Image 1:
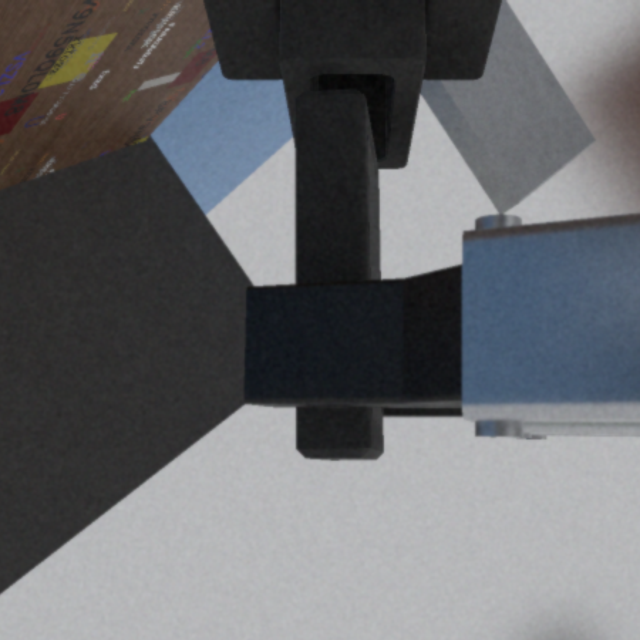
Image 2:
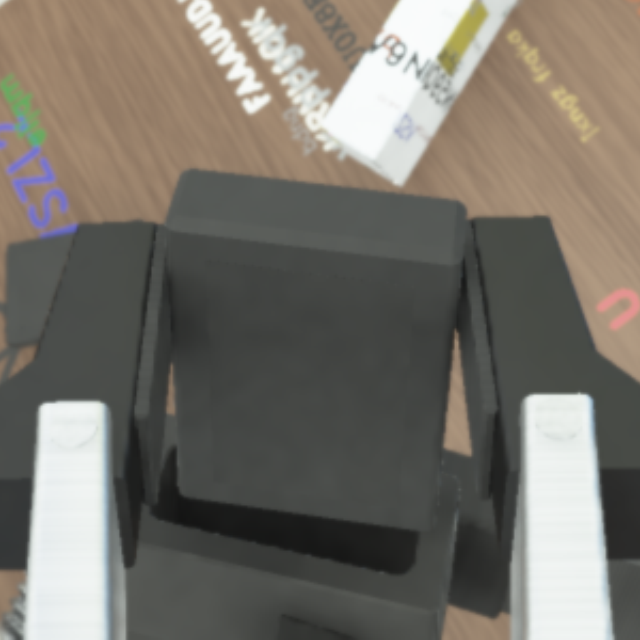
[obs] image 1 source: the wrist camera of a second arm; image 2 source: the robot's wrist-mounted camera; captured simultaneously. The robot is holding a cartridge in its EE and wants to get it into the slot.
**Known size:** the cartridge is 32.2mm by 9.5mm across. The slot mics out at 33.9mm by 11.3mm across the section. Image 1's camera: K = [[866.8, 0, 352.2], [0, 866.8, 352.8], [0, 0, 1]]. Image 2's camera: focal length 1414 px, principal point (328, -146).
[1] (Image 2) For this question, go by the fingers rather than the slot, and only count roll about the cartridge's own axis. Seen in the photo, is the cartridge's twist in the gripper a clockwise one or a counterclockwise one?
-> It's a clockwise twist.

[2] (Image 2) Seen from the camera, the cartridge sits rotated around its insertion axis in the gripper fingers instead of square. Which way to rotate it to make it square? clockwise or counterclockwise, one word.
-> counterclockwise

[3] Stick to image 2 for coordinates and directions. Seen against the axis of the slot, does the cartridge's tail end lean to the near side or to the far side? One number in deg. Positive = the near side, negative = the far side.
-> 0.8

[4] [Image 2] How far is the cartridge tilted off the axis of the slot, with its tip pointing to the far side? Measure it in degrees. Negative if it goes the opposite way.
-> 0.8

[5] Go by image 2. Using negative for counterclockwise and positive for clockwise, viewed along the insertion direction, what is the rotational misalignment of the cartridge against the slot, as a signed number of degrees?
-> -5.2°

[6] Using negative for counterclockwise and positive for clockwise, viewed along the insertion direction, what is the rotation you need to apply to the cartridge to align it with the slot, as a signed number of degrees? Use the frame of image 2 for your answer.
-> +5.2°

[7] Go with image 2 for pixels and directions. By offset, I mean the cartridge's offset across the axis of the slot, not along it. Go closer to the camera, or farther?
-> Closer.

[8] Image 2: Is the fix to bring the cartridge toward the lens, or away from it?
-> Toward the lens, 1.0 mm.

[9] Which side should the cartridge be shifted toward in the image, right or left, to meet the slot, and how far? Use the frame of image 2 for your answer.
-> Left, 2.9 mm

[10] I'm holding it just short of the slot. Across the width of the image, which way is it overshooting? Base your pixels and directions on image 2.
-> To the right.
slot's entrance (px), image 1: (352, 124)
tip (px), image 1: (341, 133)
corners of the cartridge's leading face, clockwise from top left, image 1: (302, 91), (356, 88), (372, 166), (329, 168)
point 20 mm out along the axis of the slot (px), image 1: (352, 251)
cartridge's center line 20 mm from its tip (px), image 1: (342, 263)
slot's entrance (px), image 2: (286, 505)
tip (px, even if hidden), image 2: (310, 485)
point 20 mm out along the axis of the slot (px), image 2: (287, 400)
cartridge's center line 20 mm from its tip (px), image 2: (312, 381)
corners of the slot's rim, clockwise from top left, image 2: (173, 439), (426, 495), (410, 576), (144, 514)
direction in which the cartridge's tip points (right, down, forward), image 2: [-0.02, 0.85, 0.52]
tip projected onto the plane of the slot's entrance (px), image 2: (310, 497)
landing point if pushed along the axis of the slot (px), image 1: (341, 117)
